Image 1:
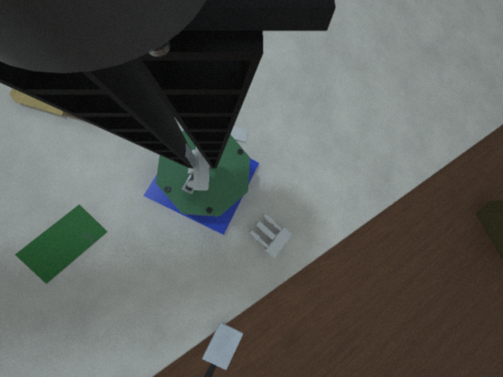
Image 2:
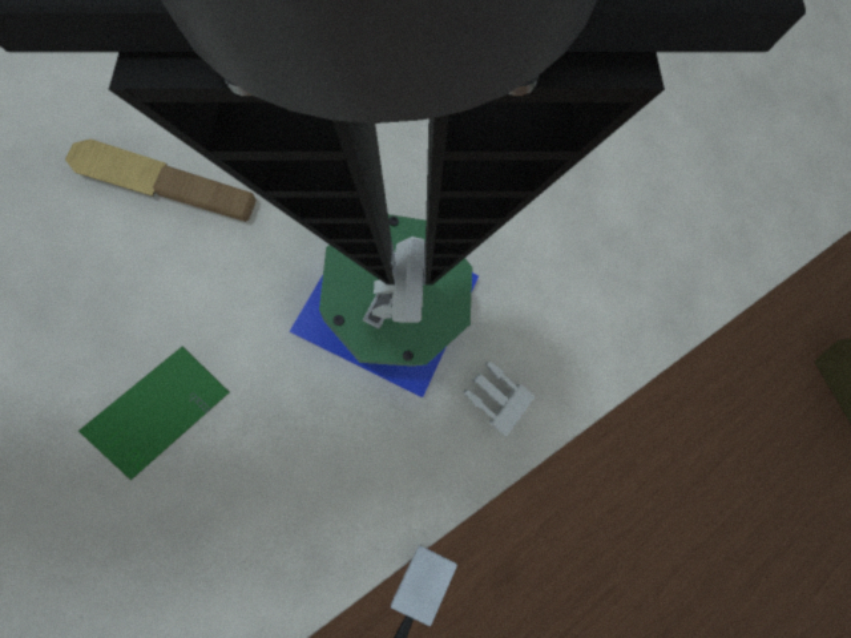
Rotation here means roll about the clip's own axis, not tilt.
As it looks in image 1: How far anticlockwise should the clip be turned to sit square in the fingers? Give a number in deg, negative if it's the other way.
+4
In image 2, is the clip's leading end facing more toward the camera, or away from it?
away
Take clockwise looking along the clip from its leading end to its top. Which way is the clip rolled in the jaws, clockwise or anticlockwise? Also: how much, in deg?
anticlockwise, 4°
